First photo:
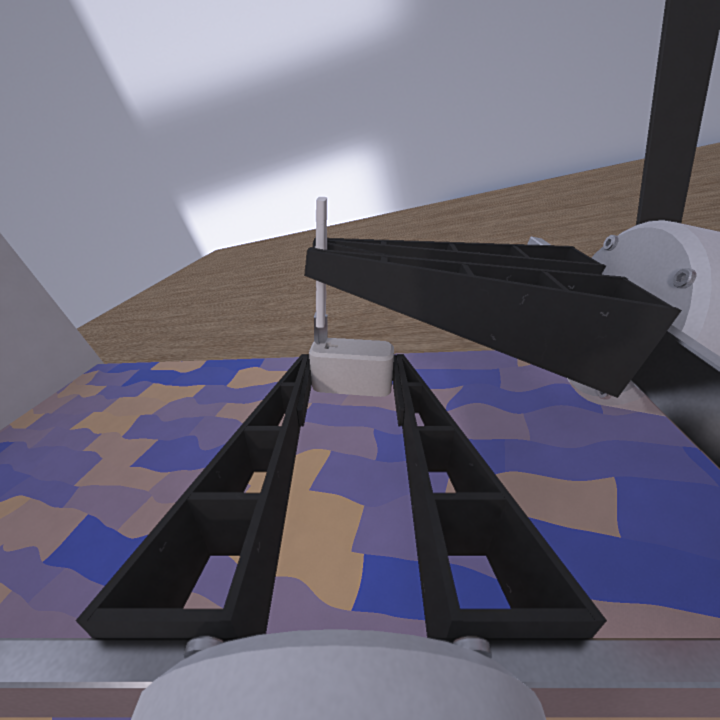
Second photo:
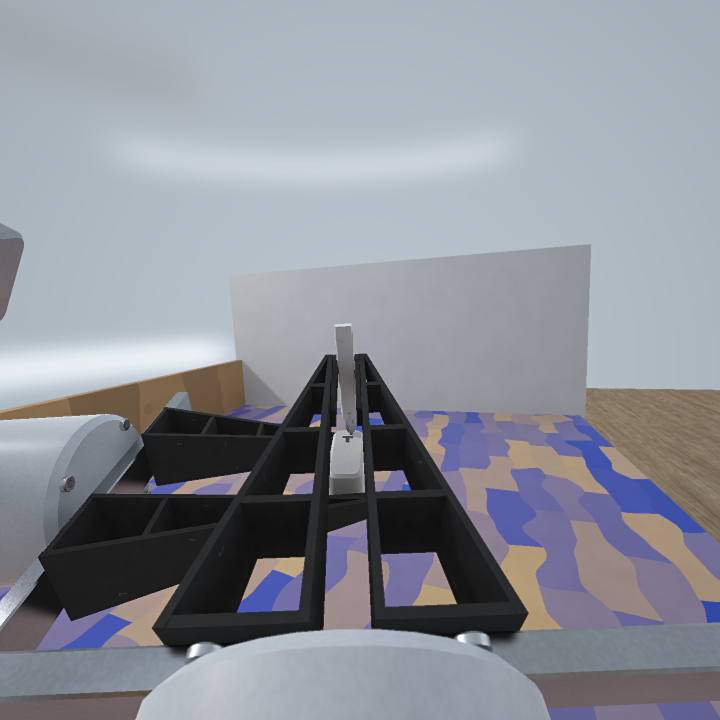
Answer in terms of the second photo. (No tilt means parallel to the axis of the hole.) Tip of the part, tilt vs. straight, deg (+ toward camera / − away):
-4°
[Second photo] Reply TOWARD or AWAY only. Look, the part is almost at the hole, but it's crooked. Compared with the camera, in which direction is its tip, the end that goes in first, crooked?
AWAY
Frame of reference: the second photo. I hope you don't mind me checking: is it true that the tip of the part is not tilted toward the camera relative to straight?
Yes
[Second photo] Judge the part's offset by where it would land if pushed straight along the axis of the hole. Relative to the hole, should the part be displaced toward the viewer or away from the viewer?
Toward the viewer
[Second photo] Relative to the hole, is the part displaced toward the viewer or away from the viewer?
Away from the viewer
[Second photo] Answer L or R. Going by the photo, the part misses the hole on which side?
R
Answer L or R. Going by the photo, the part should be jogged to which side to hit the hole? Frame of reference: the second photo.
L
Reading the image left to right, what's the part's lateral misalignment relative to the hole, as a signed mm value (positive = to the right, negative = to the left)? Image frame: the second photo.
+1.6 mm
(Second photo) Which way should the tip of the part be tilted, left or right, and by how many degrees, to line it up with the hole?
Left, 2 degrees
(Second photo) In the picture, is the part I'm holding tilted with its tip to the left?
No
